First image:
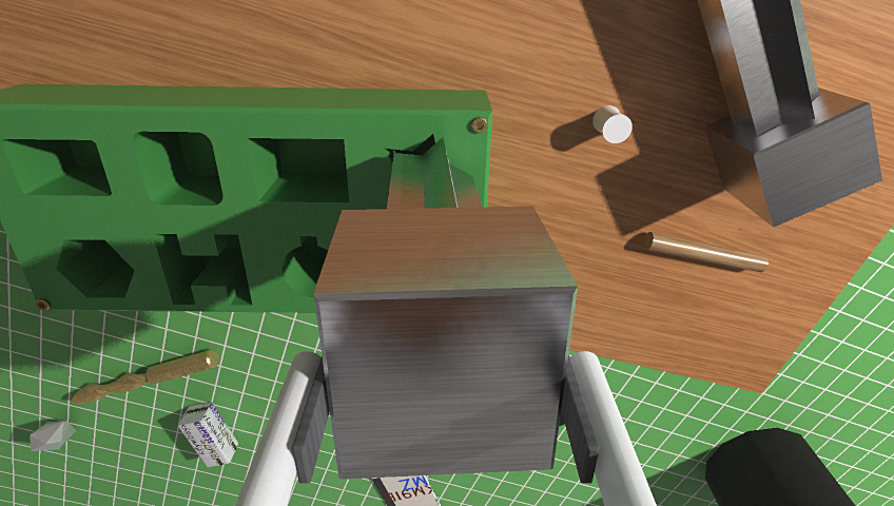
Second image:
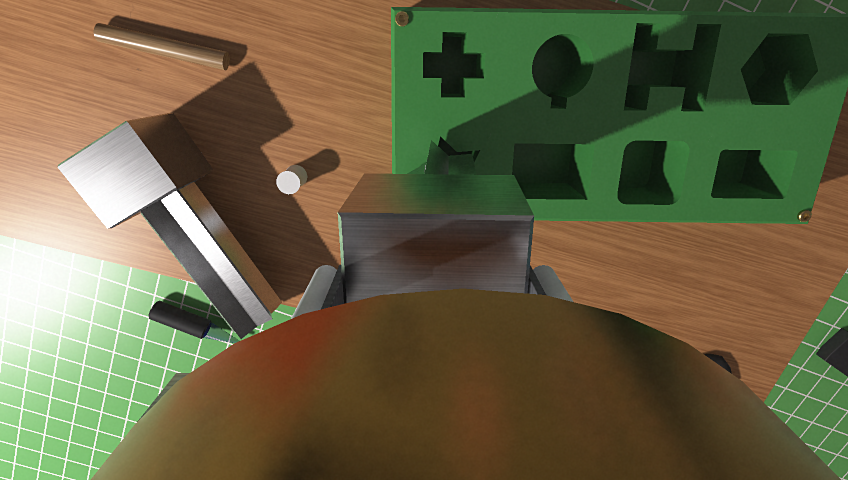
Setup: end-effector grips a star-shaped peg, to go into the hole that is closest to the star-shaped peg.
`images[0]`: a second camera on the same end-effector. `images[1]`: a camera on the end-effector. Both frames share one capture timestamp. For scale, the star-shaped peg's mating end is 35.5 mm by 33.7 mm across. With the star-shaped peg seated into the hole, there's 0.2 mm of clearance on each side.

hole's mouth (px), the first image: x=420, y=172
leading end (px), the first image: x=430, y=177
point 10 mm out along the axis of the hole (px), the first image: x=419, y=180
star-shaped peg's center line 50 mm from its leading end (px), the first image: x=433, y=223
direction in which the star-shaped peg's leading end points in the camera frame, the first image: [-0.05, -0.44, 0.89]
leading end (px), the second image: x=442, y=174
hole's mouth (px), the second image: x=450, y=170
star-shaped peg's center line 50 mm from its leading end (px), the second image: x=440, y=203
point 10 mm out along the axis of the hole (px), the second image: x=451, y=174
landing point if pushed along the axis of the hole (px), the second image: x=441, y=171
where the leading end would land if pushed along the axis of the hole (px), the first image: x=430, y=171

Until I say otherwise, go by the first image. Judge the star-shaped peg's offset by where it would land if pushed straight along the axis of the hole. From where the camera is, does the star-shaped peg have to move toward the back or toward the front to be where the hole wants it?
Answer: back

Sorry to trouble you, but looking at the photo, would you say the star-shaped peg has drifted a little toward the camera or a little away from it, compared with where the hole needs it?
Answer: toward

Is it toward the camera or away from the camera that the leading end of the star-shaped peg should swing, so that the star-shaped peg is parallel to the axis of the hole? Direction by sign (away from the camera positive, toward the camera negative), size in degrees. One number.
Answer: -2

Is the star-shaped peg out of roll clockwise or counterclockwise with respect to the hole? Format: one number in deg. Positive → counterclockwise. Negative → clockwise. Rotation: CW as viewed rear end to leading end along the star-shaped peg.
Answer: 1

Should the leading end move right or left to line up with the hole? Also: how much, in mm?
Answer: left, 4.5 mm

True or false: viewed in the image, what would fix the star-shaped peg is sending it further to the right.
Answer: False
